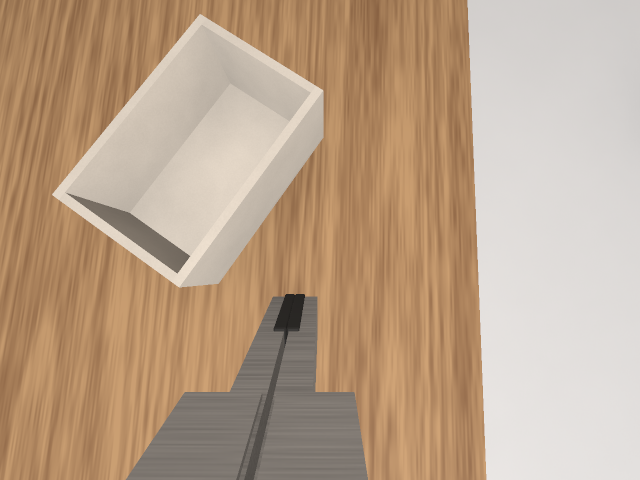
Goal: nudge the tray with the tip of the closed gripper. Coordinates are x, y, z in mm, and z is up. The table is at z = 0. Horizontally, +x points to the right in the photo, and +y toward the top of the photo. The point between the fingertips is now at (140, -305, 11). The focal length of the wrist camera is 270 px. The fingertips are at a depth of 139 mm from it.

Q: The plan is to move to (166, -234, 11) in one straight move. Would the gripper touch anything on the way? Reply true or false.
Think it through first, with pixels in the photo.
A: Path of the gripper's tip: (295, 312) to (344, 179)
Height above the table: 11 mm to 11 mm
Nothing is in the way.
Answer: false
